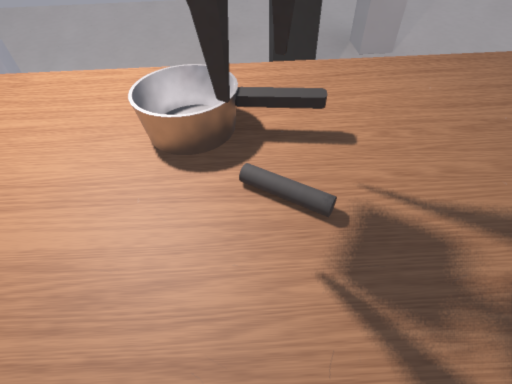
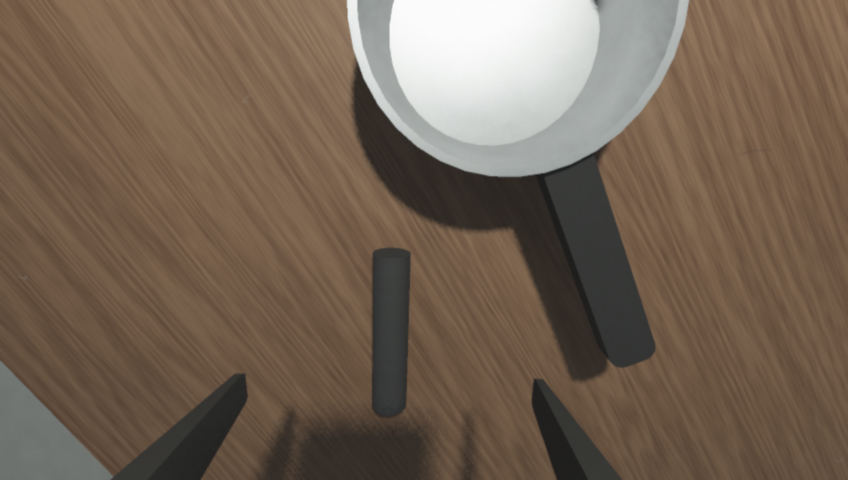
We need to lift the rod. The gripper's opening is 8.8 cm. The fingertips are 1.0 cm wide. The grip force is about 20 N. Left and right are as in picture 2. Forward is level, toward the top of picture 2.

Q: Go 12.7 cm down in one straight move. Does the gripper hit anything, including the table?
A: Yes
